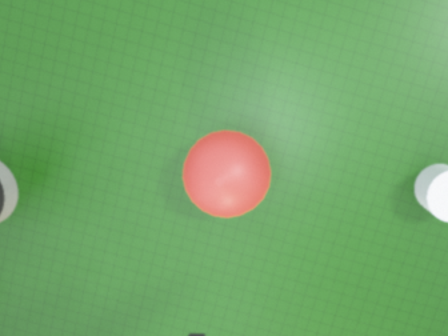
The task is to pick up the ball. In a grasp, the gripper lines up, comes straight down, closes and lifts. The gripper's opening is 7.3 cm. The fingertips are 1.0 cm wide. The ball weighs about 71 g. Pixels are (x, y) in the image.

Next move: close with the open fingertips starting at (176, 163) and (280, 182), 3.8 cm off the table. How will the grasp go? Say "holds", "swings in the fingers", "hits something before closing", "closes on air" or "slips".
holds
